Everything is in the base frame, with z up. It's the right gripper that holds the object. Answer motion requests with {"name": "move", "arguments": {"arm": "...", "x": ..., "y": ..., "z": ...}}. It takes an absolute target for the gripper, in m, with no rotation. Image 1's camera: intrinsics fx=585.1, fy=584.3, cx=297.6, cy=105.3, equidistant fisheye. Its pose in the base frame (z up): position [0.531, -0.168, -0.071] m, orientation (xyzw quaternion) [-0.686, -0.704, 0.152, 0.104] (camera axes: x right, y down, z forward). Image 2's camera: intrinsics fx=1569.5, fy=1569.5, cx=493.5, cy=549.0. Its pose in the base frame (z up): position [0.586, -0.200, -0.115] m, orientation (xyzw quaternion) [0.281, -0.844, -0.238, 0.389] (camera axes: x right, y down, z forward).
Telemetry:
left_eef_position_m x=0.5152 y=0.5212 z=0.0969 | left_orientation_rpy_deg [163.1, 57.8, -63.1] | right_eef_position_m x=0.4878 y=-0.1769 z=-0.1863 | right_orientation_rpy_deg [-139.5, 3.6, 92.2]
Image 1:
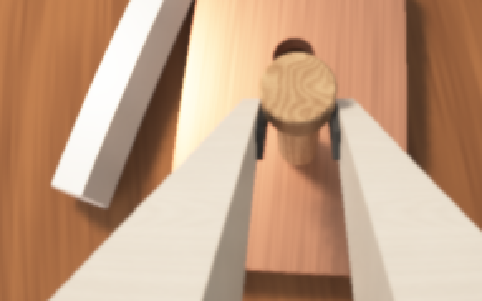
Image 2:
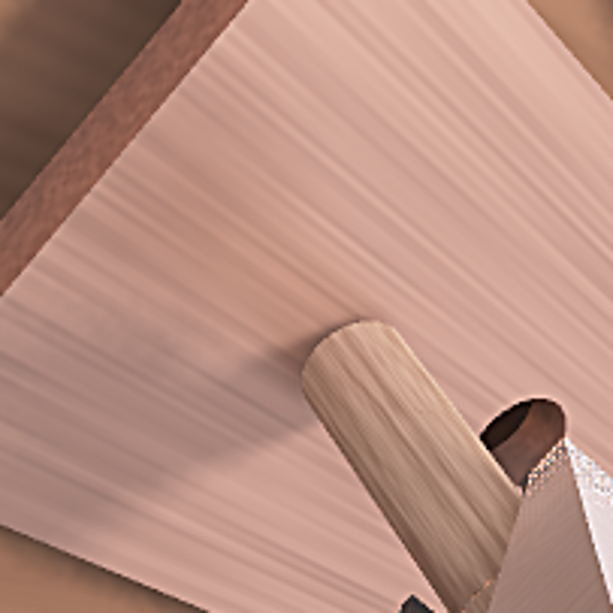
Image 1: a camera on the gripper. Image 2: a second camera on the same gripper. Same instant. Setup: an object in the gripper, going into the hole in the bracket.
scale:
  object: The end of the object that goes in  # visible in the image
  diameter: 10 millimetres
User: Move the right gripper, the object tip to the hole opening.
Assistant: {"name": "move", "arguments": {"arm": "right", "x": 0.4626, "y": -0.1790, "z": -0.1868}}

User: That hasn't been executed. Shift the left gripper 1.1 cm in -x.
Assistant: {"name": "move", "arguments": {"arm": "left", "x": 0.5042, "y": 0.5212, "z": 0.0969}}
